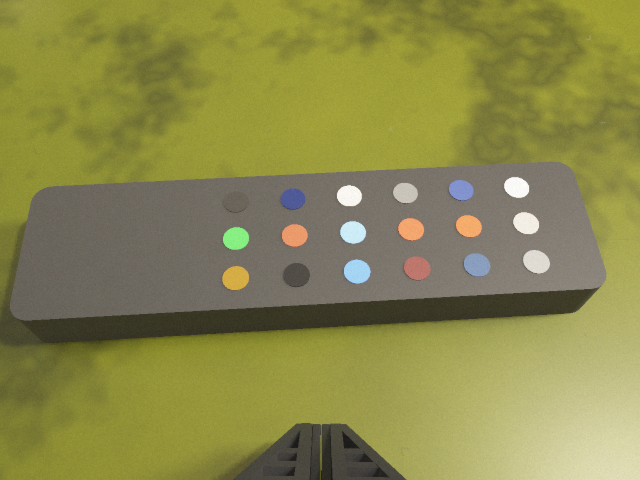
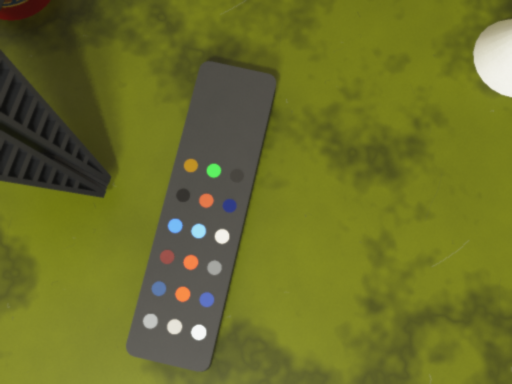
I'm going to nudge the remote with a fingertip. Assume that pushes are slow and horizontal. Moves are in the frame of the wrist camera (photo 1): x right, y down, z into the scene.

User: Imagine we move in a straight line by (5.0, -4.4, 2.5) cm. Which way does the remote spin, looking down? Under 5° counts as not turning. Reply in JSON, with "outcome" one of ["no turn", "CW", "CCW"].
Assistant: {"outcome": "CCW"}

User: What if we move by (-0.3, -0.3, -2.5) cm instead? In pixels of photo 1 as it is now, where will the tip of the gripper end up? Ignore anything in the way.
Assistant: (304, 476)

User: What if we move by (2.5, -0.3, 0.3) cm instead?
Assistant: (424, 434)
